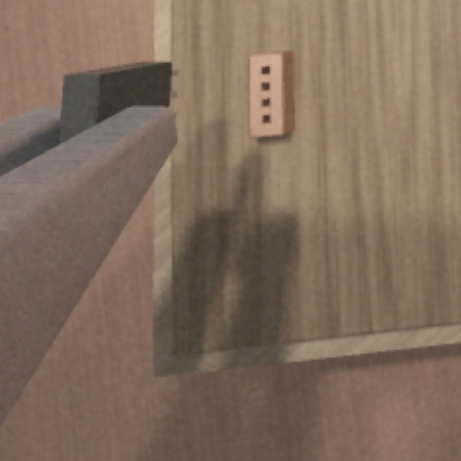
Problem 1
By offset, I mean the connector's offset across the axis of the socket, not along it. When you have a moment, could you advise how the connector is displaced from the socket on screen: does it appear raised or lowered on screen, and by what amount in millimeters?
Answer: Raised, 2.6 mm

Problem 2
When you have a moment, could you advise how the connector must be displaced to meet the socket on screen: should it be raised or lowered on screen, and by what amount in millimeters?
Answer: Lowered, 2.6 mm

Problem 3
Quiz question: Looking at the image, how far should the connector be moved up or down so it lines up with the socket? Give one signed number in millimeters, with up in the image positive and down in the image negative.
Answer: -2.6 mm

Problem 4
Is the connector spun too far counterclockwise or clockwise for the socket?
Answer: Clockwise

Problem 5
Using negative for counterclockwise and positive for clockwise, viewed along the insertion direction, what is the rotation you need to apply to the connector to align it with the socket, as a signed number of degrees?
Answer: -4°

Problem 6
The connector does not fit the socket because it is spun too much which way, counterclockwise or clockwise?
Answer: clockwise

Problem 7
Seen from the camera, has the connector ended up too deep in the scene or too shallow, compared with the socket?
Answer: Too shallow
